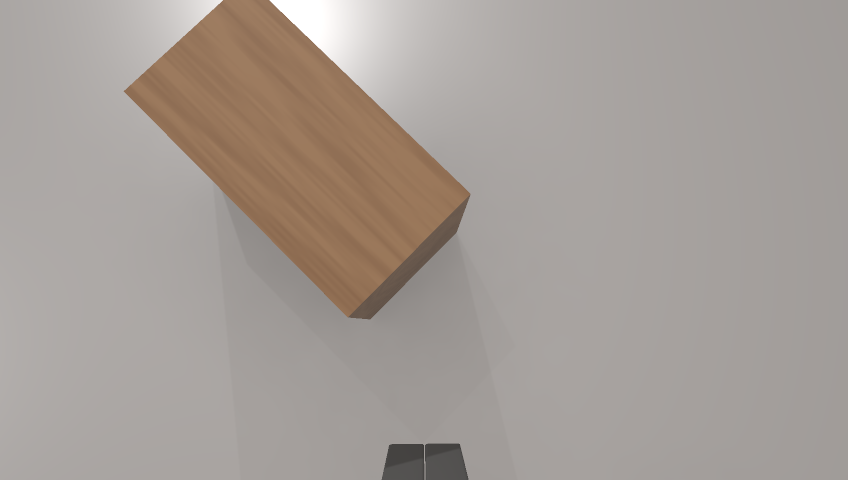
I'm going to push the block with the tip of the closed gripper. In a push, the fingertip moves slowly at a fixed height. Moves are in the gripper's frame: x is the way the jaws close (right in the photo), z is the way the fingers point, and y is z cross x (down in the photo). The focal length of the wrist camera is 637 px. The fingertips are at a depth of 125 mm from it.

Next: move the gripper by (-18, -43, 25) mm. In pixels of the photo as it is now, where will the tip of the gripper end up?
(334, 220)

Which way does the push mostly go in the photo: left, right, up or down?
up

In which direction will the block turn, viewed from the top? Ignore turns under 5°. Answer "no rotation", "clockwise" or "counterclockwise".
no rotation

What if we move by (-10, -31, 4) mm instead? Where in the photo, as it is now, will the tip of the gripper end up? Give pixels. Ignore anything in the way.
(367, 323)
